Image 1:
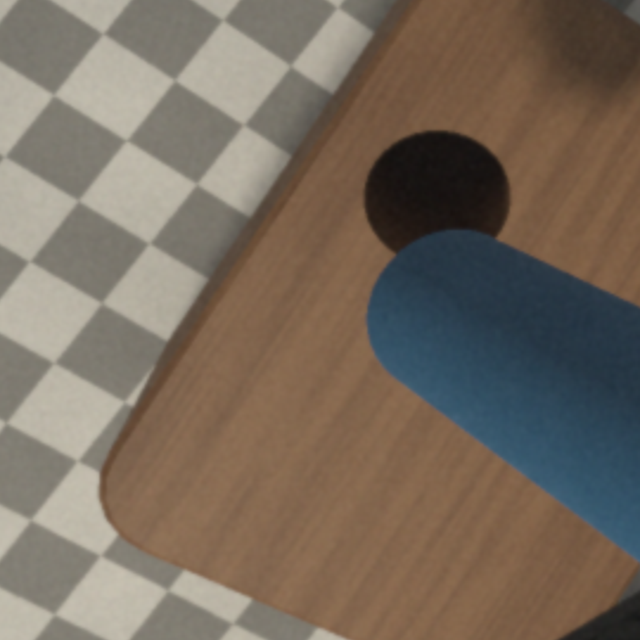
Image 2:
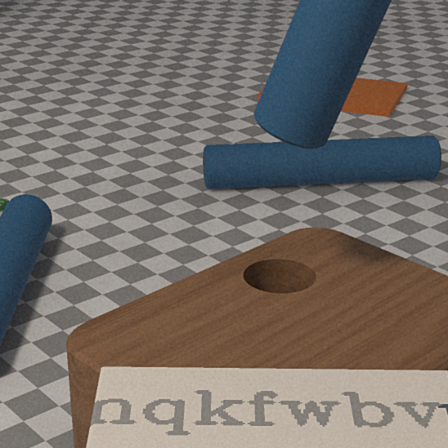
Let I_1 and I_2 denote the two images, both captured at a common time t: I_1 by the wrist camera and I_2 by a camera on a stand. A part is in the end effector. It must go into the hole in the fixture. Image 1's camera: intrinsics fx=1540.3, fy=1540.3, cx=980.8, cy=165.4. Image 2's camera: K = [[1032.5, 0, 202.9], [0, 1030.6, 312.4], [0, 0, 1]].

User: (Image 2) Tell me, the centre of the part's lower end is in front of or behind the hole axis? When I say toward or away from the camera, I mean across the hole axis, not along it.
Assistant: In front
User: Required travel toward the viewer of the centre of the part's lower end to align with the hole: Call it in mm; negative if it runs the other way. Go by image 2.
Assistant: -3.4
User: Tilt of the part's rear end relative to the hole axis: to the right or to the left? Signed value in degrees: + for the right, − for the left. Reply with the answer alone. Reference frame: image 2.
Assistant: 20
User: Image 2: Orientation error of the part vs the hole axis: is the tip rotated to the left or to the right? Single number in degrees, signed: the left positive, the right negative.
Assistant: 20
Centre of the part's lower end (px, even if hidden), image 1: [448, 309]
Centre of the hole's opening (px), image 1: [438, 198]
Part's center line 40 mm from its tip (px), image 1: [608, 405]
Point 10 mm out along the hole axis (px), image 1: [438, 216]
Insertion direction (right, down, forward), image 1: [-0.32, -0.21, 0.92]
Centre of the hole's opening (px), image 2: [279, 275]
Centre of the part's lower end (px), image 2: [288, 130]
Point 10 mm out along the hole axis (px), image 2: [281, 240]
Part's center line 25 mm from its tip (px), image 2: [332, 30]
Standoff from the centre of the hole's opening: 39.9 mm
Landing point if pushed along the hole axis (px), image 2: [281, 282]
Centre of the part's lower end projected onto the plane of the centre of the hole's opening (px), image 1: [448, 222]
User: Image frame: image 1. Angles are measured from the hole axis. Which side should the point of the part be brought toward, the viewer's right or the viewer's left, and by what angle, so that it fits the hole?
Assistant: The viewer's right, 20°
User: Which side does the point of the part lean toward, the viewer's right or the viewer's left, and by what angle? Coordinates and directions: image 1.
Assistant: The viewer's left, 20°
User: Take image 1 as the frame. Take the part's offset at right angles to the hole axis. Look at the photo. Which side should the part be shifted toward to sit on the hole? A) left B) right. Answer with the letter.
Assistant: A
